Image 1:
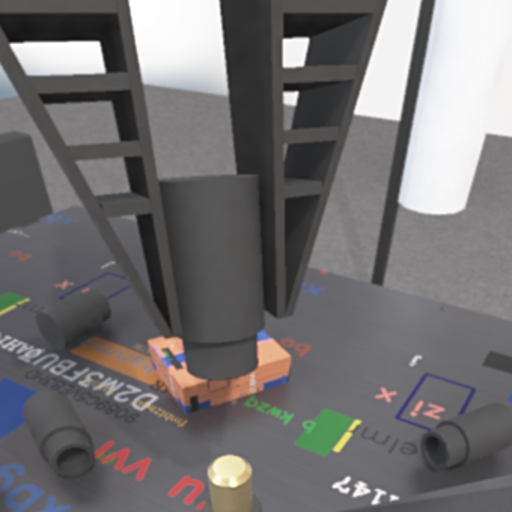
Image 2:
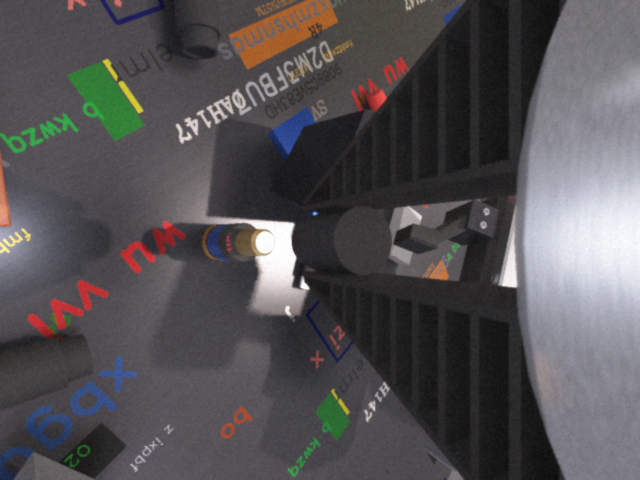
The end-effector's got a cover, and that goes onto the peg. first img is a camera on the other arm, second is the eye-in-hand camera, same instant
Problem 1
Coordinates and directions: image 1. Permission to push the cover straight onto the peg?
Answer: No. Tilt the cover's rear end 2° right and 13° towards the camera, pivoting on its leading end. Then guide it straight on.

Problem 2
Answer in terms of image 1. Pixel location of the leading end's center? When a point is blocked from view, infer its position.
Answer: (222, 367)

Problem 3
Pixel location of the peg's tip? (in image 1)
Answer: (229, 466)

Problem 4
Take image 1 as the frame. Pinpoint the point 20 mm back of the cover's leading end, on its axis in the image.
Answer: (212, 266)

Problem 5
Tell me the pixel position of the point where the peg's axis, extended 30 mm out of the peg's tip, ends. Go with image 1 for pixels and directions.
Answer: (222, 369)

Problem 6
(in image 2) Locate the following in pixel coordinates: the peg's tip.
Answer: (265, 242)

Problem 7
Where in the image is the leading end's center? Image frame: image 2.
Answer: (311, 242)

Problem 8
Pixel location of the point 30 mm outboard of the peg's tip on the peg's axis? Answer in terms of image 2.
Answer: (309, 242)

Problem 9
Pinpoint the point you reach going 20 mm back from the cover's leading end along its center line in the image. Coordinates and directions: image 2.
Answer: (339, 241)

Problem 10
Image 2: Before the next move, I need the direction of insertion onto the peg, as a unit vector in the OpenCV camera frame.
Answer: [-0.65, 0.00, 0.76]

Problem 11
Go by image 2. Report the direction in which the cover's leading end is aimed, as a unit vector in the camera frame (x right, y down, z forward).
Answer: [-0.46, 0.02, 0.89]

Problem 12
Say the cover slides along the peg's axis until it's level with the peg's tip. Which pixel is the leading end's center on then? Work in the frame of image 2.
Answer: (265, 242)

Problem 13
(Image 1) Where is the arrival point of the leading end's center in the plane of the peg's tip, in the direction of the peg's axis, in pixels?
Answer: (229, 466)
